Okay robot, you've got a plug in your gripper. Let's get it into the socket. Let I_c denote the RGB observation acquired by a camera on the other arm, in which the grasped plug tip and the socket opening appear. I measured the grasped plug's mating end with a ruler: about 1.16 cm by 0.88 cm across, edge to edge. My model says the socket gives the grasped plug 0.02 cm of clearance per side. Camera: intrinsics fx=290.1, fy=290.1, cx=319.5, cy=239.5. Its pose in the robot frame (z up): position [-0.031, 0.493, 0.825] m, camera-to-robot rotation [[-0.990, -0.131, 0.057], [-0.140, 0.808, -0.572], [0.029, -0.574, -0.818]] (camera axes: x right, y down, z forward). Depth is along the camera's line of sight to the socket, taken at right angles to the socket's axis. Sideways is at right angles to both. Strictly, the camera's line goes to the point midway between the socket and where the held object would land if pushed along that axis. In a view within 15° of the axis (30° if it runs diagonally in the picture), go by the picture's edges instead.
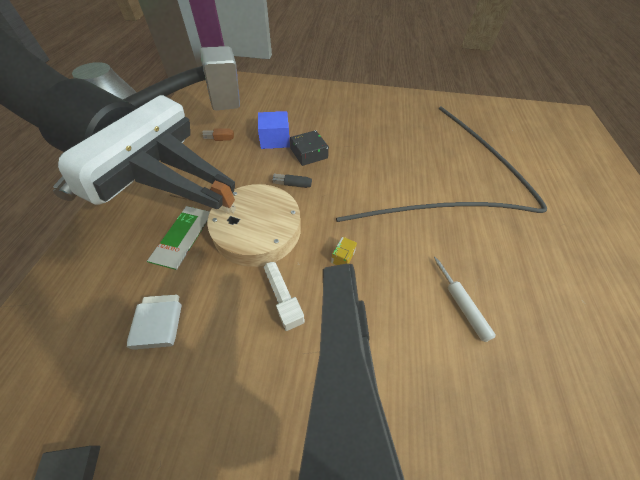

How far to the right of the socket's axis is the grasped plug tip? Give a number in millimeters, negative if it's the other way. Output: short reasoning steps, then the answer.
Bottom at x=229, y=209, socket at x=233, y=220
Gap along the axis ≈ 17.7 mm
Pushed straight in, it lands at x=233, y=220
Its miss has a component of 0.0 px left
Scale that way ≈ 0.96 px/mm
Offset = 0.0 / 0.96 = 0.0 mm
=> 0.0
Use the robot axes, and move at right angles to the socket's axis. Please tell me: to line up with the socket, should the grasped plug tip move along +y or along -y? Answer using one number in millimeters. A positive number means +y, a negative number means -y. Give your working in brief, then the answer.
Move right ≈ 0.0 mm, along [-0.85, -0.53, 0.00]
Move to the far side ≈ 0.0 mm, along [0.53, -0.85, 0.00]
y: 0.0 × -0.53 + 0.0 × -0.85 = 0.0 mm
=> 0.0
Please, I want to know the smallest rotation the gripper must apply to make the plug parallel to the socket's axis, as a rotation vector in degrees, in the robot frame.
[11, 2, 0]
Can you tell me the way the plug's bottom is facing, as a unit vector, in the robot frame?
[0.03, -0.19, -0.98]
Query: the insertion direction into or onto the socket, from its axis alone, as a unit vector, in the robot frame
[0.00, 0.00, -1.00]
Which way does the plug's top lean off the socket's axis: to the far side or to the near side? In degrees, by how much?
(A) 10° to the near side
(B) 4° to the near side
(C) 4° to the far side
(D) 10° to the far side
A
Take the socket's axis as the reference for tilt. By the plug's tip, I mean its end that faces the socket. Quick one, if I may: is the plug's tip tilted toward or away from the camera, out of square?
Away
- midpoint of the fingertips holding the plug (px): x=226, y=195
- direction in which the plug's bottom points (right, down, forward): [-0.03, 0.41, 0.91]
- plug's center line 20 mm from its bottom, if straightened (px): x=225, y=195
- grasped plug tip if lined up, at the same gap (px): x=229, y=209
